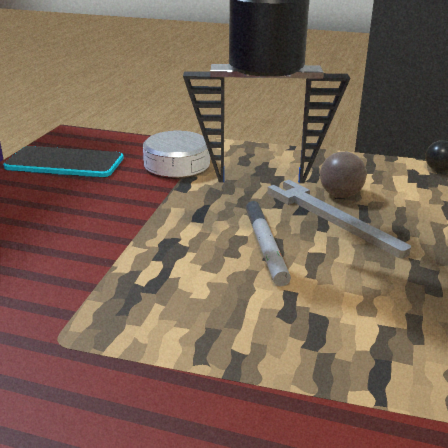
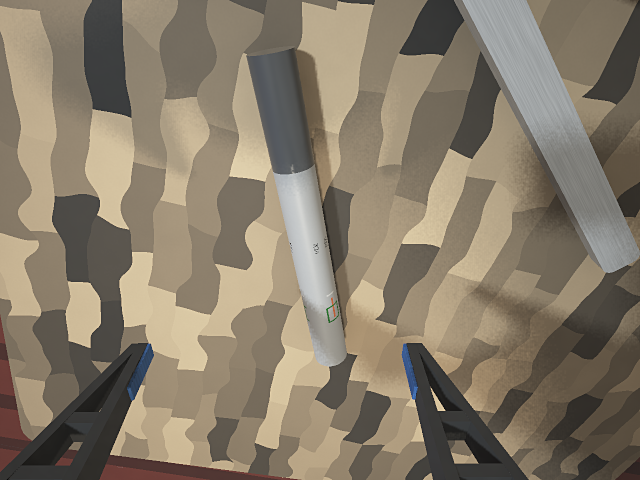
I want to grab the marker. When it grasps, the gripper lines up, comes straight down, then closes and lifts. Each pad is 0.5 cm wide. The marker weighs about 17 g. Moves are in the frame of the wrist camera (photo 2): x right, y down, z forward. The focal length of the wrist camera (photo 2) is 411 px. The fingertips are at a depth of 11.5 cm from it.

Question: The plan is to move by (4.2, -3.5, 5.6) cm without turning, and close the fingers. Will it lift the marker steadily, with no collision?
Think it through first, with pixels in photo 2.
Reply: Open fingertips: (308, 228) and (475, 228)
Their height above the table: 0.6 cm
Way in: a finger hits the marker at (306, 243).
Answer: No.
